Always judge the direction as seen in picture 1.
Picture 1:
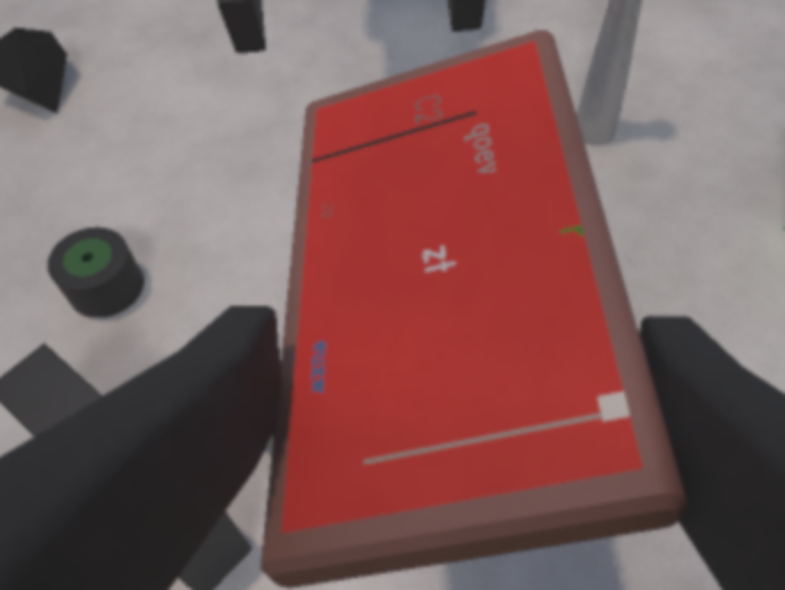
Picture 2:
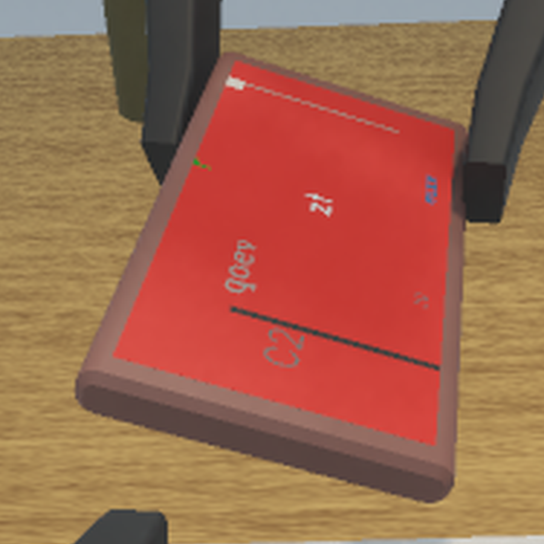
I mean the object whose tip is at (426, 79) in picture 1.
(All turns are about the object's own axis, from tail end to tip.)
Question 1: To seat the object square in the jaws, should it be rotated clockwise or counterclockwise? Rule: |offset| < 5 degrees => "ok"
Clockwise
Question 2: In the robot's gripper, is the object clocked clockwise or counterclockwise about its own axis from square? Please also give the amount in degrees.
Counterclockwise, 17 degrees
